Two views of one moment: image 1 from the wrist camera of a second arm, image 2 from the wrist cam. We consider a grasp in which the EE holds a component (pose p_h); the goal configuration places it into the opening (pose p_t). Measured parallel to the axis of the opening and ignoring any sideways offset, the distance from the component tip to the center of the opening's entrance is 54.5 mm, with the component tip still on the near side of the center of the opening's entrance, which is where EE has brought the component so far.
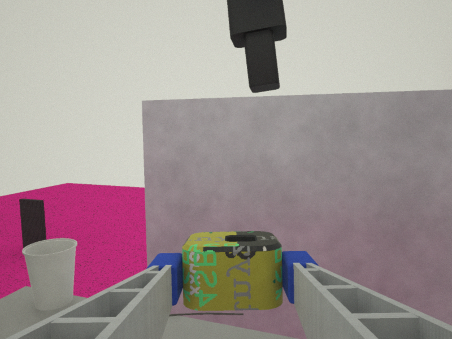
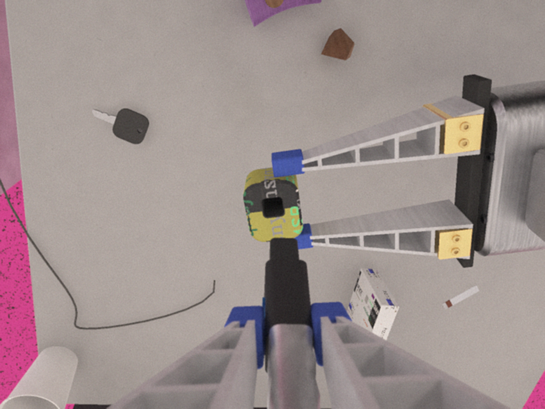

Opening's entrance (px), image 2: (273, 207)

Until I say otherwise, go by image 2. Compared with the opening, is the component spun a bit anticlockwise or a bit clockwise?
clockwise

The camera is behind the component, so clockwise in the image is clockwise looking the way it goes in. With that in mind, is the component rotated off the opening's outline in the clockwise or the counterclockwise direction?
It's rotated off in the clockwise direction.
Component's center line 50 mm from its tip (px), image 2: (289, 360)
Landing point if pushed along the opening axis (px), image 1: (268, 240)
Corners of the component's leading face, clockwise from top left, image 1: (249, 87), (278, 82), (279, 89), (252, 93)

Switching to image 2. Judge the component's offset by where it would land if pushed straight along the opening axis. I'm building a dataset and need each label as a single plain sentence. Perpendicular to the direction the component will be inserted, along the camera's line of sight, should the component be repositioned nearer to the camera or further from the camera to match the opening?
It should be repositioned further from the camera.

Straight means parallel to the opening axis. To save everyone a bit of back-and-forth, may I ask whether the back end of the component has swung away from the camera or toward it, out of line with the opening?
Away

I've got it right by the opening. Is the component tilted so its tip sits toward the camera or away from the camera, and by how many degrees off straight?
Tip toward the camera, 5.4°

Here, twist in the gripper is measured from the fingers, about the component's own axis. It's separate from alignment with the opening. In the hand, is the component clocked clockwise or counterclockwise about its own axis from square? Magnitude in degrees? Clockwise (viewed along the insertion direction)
Clockwise, 5.6 degrees
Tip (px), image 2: (283, 248)
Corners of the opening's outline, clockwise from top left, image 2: (261, 199), (281, 197), (284, 215), (264, 217)
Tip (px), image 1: (265, 88)
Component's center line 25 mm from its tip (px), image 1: (256, 18)

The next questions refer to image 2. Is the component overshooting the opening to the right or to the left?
right
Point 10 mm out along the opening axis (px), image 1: (240, 211)
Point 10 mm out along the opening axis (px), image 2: (272, 216)
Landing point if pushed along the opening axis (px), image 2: (281, 189)
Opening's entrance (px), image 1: (240, 238)

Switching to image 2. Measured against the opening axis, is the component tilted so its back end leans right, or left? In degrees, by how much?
Right, 0.7 degrees
